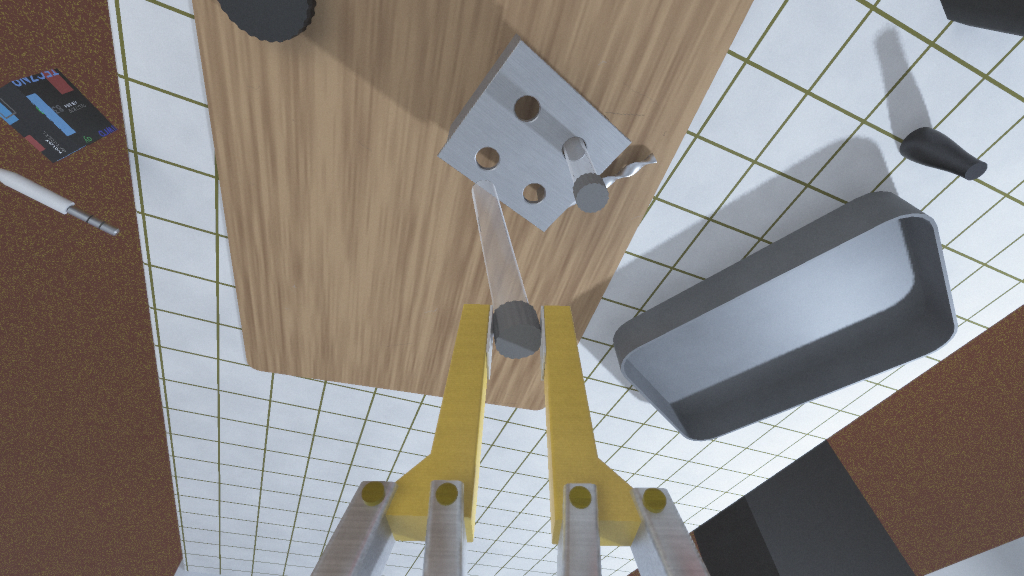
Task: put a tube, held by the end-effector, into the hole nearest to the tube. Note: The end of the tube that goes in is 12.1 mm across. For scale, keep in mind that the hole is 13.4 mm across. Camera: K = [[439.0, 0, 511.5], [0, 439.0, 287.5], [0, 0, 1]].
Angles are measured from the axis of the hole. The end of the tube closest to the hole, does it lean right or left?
It leans left.

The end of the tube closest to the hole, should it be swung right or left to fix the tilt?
It should be swung right.

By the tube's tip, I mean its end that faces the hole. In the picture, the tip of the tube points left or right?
left

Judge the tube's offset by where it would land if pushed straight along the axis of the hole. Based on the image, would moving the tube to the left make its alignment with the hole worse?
Yes
